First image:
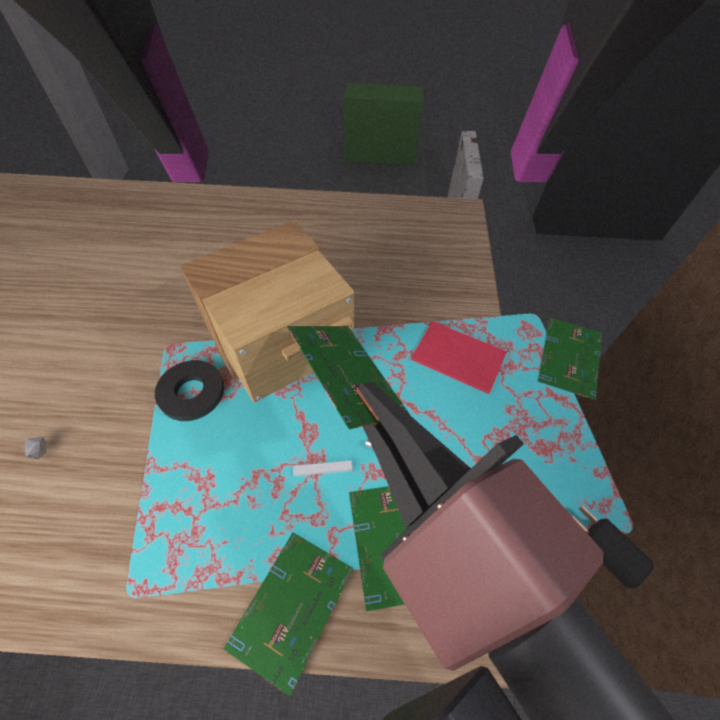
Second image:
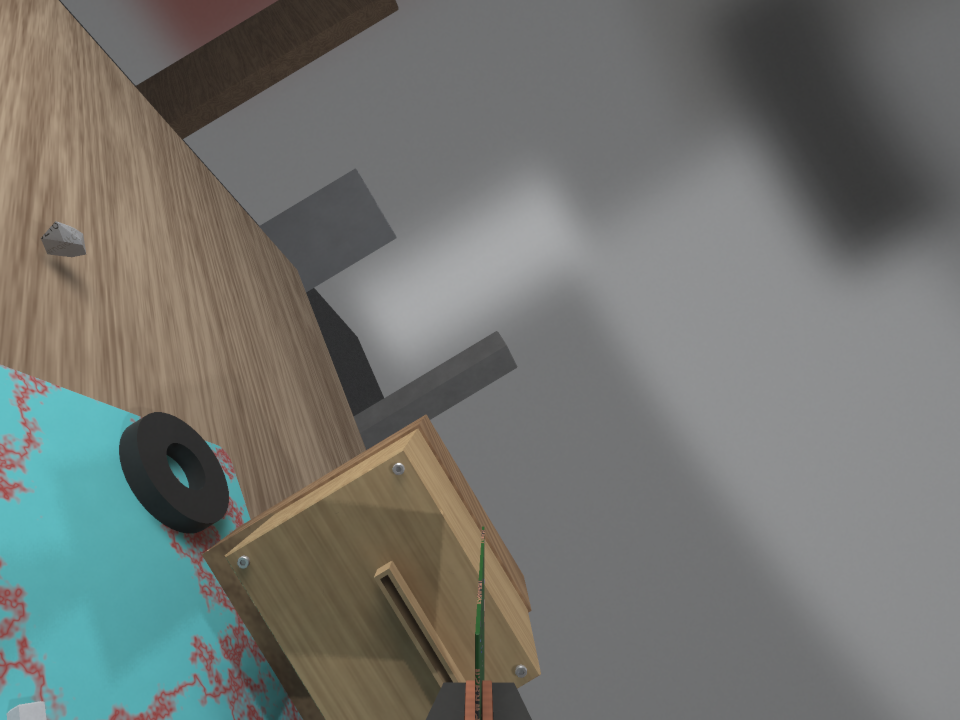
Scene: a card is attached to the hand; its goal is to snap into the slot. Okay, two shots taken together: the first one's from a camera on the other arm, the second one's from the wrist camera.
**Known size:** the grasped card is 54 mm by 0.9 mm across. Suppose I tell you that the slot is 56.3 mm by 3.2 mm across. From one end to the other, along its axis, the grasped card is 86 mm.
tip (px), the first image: (318, 326)
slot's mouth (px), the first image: (321, 341)
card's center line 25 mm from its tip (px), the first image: (335, 351)
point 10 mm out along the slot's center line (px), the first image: (328, 350)
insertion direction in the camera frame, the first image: [-0.55, -0.70, 0.45]
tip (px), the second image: (483, 605)
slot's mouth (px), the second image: (424, 644)
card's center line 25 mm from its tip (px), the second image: (482, 636)
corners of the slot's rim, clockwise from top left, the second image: (379, 579), (387, 574), (469, 709), (461, 713)
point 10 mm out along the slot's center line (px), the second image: (422, 659)
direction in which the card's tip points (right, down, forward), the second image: [0.02, 0.04, 1.00]
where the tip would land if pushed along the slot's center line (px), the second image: (483, 599)
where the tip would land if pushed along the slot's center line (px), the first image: (315, 322)
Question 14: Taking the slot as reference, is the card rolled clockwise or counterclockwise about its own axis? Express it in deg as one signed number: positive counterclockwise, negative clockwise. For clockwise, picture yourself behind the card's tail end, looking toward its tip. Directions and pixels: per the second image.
-31
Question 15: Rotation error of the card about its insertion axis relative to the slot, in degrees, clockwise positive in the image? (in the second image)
+31
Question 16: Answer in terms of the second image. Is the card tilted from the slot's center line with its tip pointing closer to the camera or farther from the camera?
farther
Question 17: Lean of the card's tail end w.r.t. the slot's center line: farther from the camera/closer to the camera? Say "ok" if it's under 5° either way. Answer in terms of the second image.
ok
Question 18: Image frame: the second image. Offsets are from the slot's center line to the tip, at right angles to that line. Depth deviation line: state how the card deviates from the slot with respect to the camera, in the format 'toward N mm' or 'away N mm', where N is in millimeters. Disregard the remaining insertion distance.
toward 17.3 mm
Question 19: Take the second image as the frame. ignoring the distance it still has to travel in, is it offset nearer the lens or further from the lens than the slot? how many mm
nearer the lens, 17.3 mm
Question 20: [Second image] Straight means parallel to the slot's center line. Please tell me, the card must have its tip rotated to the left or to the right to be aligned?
To the left.
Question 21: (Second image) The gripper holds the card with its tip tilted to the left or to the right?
The tip is tilted to the right.
